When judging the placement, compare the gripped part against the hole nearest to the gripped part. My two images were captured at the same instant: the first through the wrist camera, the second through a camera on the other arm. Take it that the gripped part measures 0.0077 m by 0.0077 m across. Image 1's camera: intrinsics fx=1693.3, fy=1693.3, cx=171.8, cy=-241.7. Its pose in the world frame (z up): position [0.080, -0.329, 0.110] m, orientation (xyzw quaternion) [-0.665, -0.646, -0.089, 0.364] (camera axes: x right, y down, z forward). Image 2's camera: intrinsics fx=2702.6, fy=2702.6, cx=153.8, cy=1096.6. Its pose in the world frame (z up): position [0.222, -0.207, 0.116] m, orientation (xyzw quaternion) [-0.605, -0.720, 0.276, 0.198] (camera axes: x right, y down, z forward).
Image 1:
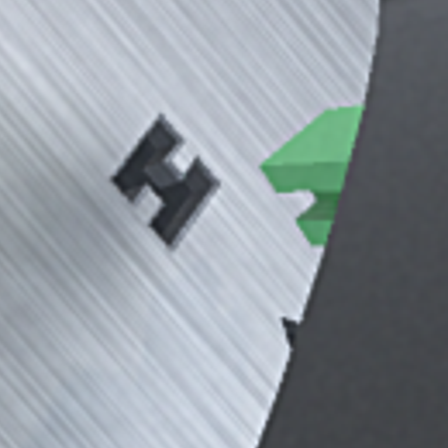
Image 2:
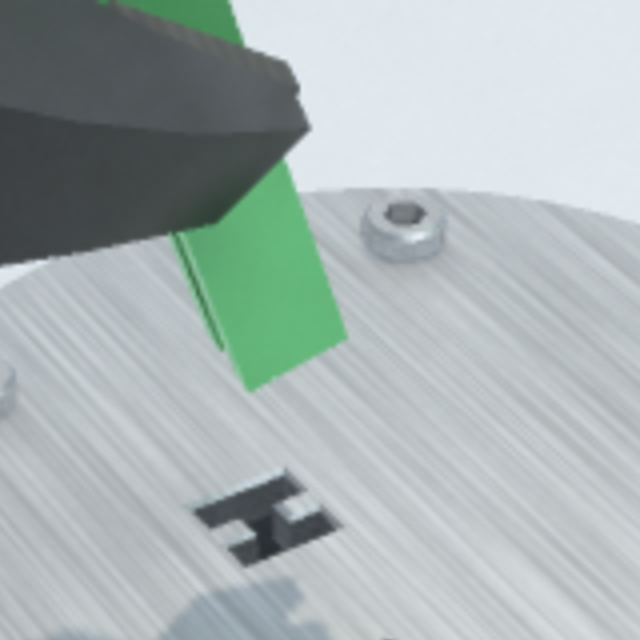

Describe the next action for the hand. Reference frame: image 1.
Tilt the gripped part's back end 6.0° toward the top of the picture and 15.9° to the far side, pivoting on its tip. Roll it 8.4° counterclockwise, as seen from its back end. Move the gripped part 3.3 mm toward the top of the picture and 1.1 mm to the near side. Then push it straight in.
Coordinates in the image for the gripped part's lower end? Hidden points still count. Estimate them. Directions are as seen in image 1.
[317, 177]
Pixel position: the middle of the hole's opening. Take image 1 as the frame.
[166, 181]
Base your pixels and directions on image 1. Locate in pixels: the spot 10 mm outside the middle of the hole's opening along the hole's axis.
[235, 159]
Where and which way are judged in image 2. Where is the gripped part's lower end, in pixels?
[277, 337]
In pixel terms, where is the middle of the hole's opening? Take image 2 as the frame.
[265, 515]
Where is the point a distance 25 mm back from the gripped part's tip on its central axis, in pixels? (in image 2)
[162, 34]
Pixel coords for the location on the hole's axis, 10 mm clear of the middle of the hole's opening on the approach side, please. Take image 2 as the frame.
[262, 404]
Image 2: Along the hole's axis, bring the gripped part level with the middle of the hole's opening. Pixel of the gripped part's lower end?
[280, 543]
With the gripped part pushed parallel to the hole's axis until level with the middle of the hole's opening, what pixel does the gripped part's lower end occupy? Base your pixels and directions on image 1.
[186, 215]
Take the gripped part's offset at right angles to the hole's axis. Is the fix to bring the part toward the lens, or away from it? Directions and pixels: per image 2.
Away from the lens, 3.3 mm.
